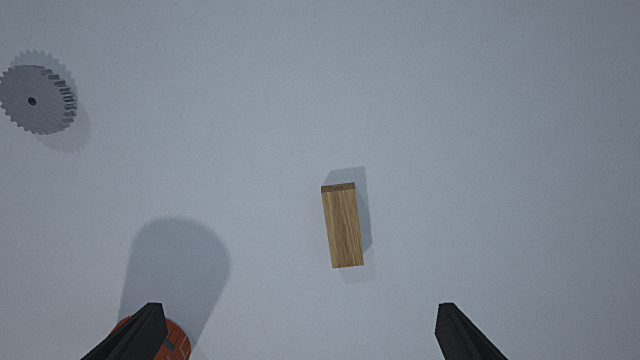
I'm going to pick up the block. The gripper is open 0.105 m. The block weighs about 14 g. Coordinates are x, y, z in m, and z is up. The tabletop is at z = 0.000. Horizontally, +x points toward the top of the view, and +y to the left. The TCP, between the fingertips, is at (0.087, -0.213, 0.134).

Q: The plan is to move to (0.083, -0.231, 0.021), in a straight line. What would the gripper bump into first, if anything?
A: Nothing
